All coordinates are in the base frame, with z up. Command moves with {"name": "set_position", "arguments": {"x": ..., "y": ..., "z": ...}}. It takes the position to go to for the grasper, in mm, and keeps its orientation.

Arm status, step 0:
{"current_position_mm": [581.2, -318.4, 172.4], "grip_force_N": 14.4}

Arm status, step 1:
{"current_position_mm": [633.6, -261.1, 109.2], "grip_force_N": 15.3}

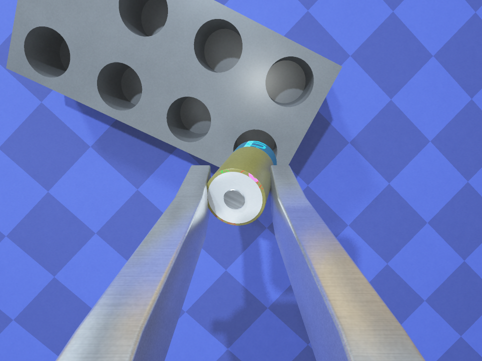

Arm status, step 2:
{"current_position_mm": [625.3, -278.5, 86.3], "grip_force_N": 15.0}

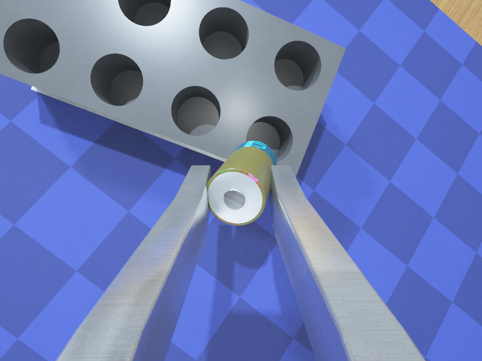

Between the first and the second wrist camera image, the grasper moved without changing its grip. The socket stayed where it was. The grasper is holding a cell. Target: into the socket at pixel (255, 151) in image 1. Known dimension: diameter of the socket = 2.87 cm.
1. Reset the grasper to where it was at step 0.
{"name": "set_position", "arguments": {"x": 581.2, "y": -318.4, "z": 172.4}}

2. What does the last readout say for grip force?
15.0 N
